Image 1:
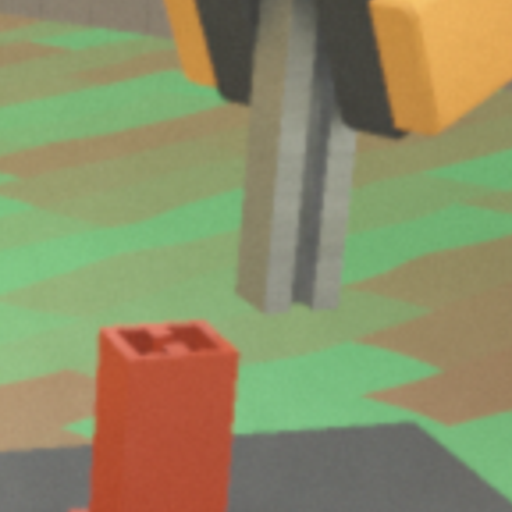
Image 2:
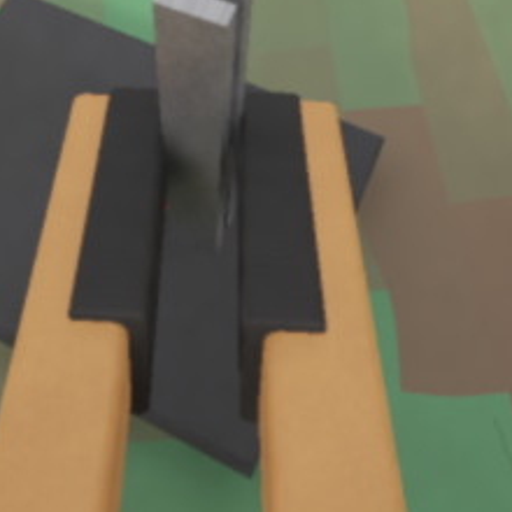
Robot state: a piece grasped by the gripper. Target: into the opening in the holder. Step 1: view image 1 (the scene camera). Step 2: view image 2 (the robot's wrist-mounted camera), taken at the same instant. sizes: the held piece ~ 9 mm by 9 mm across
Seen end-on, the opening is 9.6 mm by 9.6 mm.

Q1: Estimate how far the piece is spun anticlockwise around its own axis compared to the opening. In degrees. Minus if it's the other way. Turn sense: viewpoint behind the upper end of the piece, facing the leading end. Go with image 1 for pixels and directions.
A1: +3

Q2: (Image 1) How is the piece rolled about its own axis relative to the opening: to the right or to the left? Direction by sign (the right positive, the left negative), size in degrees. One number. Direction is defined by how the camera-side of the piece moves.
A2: +3

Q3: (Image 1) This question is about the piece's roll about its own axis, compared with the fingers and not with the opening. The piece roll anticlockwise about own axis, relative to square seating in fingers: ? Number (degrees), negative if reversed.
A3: -21

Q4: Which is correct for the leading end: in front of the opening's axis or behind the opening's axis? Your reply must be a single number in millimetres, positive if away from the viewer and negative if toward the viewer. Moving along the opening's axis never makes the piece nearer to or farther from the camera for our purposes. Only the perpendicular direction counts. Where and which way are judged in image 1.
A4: +15.4

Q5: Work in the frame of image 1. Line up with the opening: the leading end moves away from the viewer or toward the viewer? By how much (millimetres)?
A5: 15.4 mm toward

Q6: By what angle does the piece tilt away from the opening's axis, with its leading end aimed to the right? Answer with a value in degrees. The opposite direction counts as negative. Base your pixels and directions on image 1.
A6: 0

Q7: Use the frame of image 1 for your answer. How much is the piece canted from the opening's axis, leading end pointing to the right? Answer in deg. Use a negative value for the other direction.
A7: 0
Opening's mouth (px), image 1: [167, 339]
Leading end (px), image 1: [285, 300]
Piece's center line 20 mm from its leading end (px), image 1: [301, 131]
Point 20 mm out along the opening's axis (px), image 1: [179, 164]
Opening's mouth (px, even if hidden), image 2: [192, 129]
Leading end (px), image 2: [202, 226]
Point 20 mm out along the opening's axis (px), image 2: [192, 78]
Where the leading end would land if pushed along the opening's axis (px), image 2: [202, 226]
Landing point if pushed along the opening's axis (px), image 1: [285, 303]
